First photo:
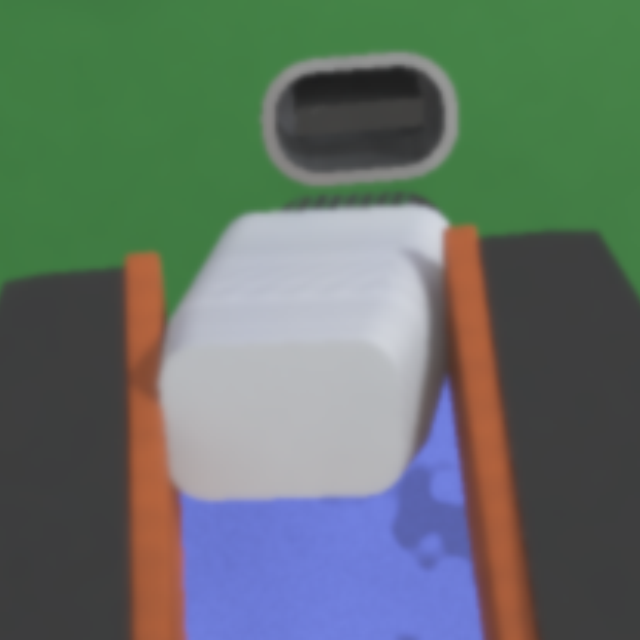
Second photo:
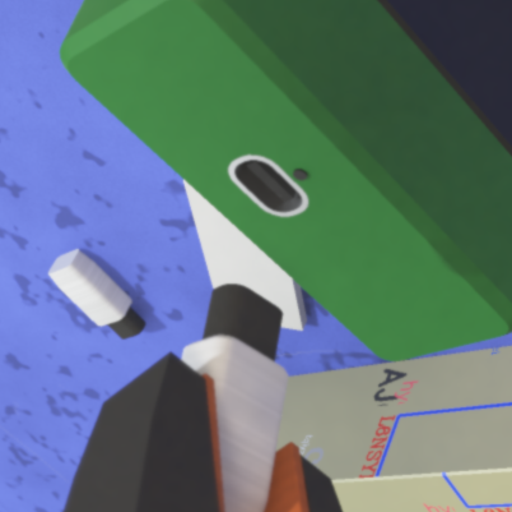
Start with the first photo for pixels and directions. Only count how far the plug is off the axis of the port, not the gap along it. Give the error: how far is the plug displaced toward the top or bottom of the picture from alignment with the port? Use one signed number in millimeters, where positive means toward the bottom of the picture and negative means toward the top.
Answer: +3.0 mm

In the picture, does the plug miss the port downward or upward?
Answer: It misses downward in the picture.

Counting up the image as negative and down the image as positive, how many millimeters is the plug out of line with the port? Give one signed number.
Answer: +3.0 mm

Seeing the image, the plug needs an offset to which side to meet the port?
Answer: The right

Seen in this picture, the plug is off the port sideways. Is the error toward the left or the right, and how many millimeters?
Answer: Toward the left, 0.9 mm

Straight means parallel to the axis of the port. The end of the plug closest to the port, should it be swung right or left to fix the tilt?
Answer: It should be swung left.

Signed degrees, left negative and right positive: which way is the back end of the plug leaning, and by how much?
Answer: -9°
